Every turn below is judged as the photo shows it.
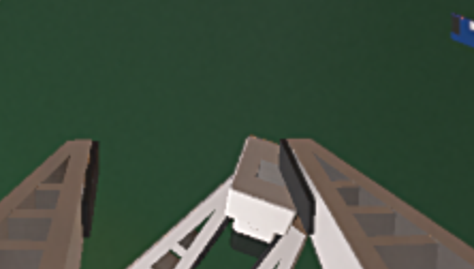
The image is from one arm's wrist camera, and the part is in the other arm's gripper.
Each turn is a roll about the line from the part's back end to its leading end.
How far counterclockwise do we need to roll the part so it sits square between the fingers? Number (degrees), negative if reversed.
-17
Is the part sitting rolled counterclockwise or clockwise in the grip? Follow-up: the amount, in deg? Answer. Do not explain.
counterclockwise, 17°
